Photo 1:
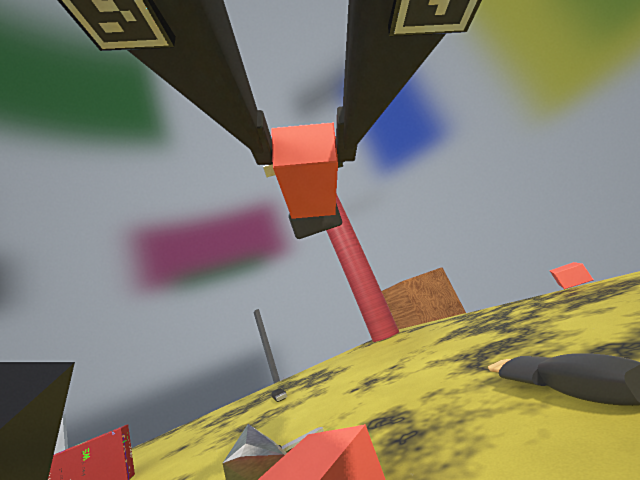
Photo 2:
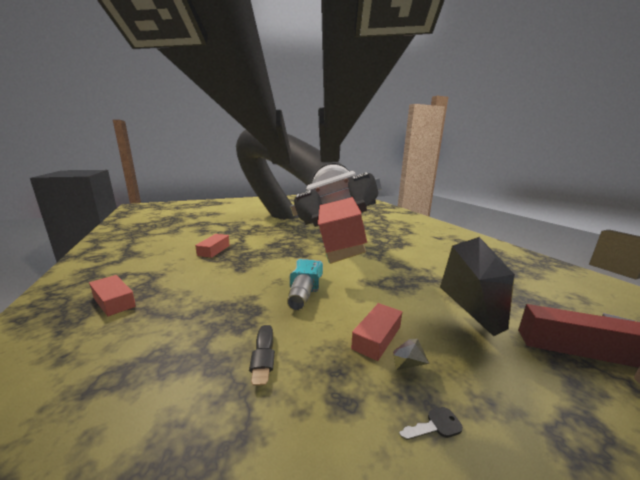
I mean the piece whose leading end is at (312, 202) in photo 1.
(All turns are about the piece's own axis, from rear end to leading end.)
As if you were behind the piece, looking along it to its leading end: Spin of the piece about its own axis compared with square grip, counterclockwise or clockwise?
counterclockwise

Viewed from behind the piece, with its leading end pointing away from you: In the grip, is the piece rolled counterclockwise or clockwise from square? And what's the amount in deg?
counterclockwise, 3°
